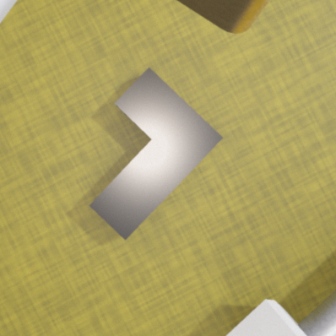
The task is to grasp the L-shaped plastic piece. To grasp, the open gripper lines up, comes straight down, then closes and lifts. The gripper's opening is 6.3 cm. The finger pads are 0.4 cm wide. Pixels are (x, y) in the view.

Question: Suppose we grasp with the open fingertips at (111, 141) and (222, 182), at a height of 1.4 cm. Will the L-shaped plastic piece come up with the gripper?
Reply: Yes.
